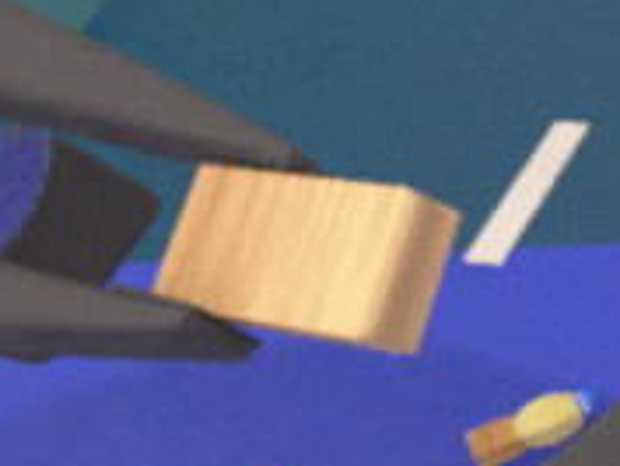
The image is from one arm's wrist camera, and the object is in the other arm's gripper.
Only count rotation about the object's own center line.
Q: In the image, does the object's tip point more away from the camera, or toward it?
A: toward
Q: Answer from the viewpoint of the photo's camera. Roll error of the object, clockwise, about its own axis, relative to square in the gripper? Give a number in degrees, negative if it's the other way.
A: -11
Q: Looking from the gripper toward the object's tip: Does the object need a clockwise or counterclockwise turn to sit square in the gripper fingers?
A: counterclockwise
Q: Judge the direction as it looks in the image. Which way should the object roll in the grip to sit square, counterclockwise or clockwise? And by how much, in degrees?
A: clockwise, 11°
